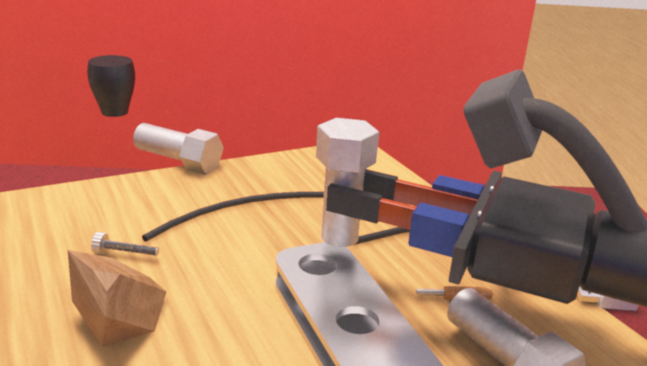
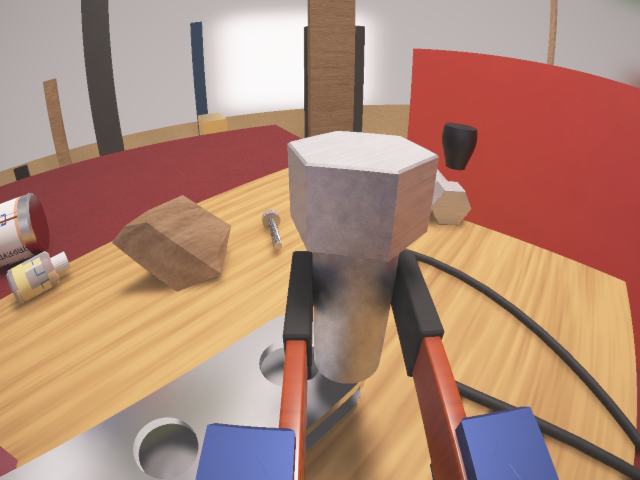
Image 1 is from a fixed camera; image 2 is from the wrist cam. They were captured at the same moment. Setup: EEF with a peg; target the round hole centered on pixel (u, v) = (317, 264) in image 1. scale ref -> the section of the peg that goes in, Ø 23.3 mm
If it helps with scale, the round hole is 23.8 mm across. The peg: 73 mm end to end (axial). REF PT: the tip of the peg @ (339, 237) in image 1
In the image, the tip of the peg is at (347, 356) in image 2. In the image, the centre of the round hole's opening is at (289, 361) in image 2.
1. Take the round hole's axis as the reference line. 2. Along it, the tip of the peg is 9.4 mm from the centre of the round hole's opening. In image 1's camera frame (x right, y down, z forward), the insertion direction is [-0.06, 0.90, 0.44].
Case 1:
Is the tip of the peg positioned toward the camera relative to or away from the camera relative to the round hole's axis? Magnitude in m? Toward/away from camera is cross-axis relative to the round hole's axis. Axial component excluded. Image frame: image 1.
0.0179 m away
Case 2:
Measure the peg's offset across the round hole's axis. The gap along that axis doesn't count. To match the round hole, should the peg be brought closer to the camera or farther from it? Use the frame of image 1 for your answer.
Closer
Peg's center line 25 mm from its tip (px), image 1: (342, 202)
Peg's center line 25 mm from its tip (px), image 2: (351, 305)
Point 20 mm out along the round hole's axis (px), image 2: (286, 326)
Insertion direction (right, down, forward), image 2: [0.00, 0.86, 0.52]
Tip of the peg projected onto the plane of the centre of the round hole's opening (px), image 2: (345, 372)
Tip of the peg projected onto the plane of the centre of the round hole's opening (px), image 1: (338, 250)
